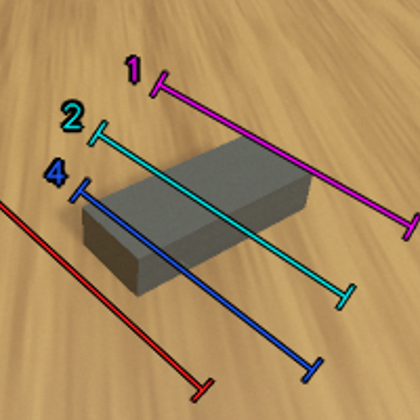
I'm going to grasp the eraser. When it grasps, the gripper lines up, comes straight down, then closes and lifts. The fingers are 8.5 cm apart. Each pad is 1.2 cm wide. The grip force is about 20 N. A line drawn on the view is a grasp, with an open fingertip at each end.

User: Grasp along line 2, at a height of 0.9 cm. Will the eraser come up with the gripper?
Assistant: Yes
